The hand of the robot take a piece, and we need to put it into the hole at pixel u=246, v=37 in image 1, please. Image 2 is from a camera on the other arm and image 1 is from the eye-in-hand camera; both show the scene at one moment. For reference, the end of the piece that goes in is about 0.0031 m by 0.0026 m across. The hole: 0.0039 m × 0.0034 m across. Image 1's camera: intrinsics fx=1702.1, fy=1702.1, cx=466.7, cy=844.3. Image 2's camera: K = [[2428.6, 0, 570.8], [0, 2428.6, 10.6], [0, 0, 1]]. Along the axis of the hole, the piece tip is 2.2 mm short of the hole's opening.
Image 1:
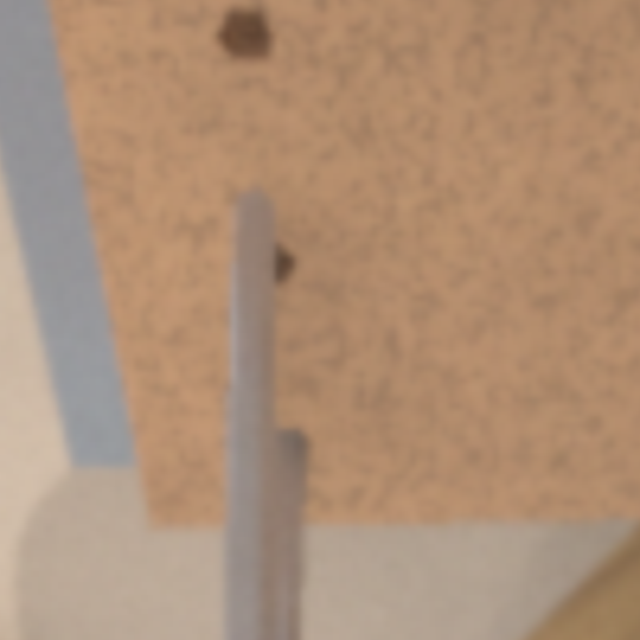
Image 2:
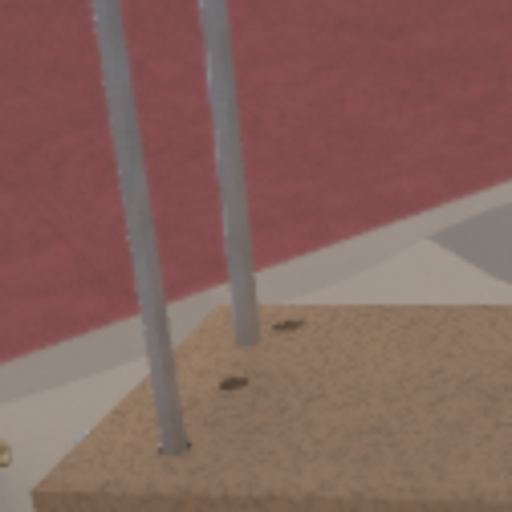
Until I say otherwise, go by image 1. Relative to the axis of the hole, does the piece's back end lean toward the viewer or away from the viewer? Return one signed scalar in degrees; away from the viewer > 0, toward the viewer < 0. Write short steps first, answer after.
Tip at [254, 205]
30 mm back along its center line: [251, 489]
If it were straight, that would be at [232, 492]
The difference has a component of 5.0 px toward the viewer
At about 13.04 px/mm, that's 5.0 / 13.04 = 0.4 mm
Its back end leans asin(0.4 / 30) = 1° that way, so its tip points away from the viewer
Answer: -1
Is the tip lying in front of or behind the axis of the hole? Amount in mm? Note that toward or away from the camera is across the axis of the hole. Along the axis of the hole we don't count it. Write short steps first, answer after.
Image 1: tip at [254, 205], hole at [246, 37]
Image 2: tip at [248, 343], hole at [288, 325]
Let g be the gap along the axis, d the offset away from image 1's camera, and s the offset to the right in image 1
s ≈ 1.5 mm
In image 1 it looks 10.5 mm out along the axis: 0.46 g + 0.89 d - 0.01 s = 10.5
In image 2 it looks -1.3 mm out along the axis: 0.93 g - 0.29 d - 0.2 s = -1.3
Solving: g = 2.2 mm, d = 10.7 mm
Answer: Behind, 10.7 mm
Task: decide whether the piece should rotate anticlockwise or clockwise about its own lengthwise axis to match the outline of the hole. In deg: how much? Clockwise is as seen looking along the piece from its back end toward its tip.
Hard to tell from this view: somewhere between 34° clockwise and 1° clockwise. A closer look or another angle would help.
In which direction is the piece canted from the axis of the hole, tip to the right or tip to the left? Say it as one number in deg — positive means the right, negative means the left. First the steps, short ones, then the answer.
Tip at [254, 205]
30 mm back along its center line: [251, 489]
If it were straight, that would be at [232, 492]
The difference has a component of 18.9 px to the right
At about 17.15 px/mm, that's 18.9 / 17.15 = 1.1 mm
Its back end leans asin(1.1 / 30) = 2° that way, so its tip points to the left
Answer: -2
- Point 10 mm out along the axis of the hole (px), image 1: [238, 119]
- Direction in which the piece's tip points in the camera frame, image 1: [-0.07, -0.79, 0.61]
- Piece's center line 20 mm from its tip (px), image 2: [231, 180]
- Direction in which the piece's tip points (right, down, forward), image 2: [0.06, 0.97, 0.25]
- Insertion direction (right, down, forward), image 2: [0.10, 0.96, 0.25]
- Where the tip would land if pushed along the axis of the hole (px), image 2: [251, 361]
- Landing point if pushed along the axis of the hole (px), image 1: [256, 187]
